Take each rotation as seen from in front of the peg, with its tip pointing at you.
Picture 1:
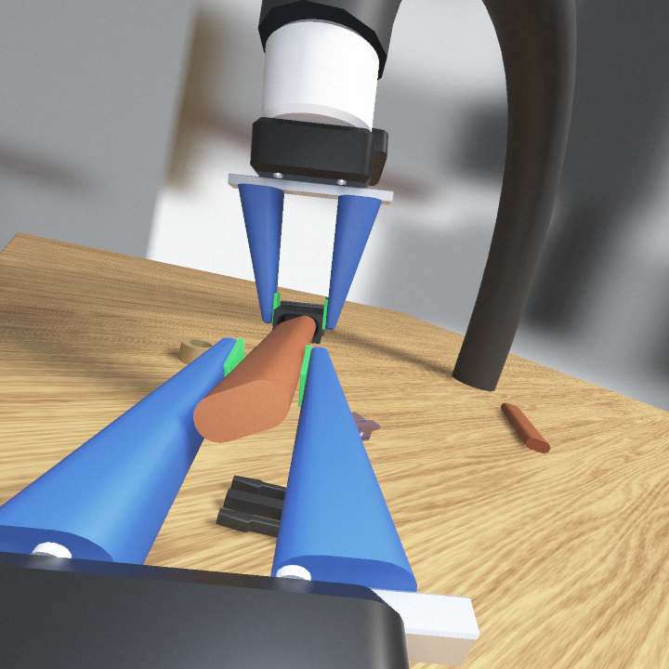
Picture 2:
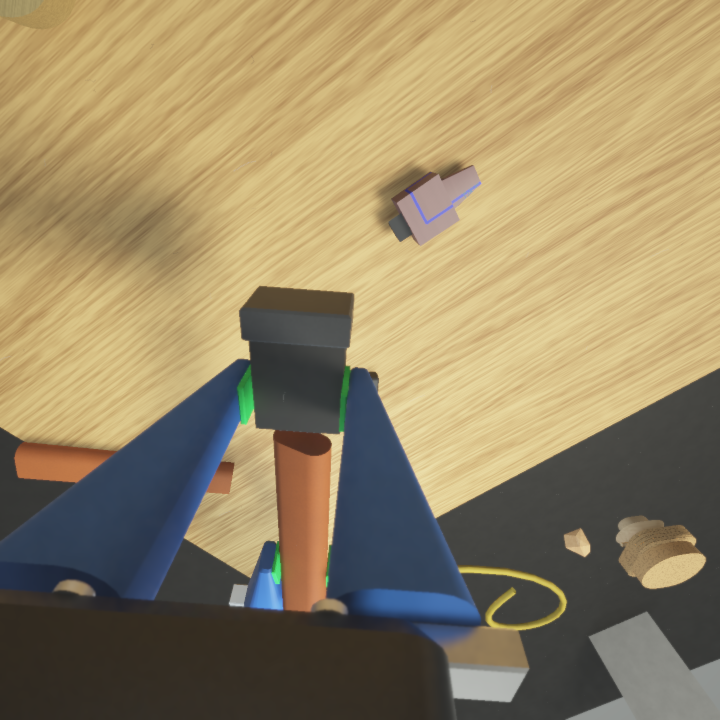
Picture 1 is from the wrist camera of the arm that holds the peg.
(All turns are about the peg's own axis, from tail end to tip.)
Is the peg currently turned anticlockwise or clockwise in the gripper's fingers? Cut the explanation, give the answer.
clockwise

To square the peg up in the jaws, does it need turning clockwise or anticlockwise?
anticlockwise
